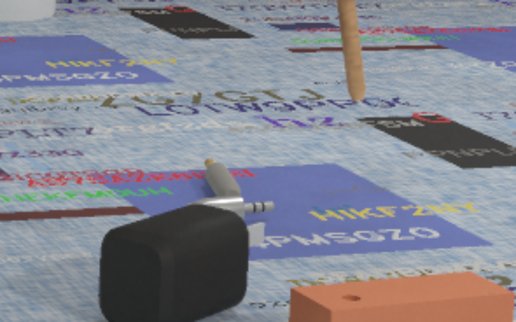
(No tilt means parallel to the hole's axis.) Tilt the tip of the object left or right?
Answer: Left

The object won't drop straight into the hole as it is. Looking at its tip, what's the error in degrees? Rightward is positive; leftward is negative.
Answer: +10.5°

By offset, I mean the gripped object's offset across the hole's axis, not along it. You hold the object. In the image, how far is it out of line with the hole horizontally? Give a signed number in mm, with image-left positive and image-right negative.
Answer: +1.7 mm

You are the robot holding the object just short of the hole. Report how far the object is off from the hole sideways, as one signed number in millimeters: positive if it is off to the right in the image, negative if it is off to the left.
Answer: -1.7 mm

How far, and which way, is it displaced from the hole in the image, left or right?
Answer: 1.7 mm left
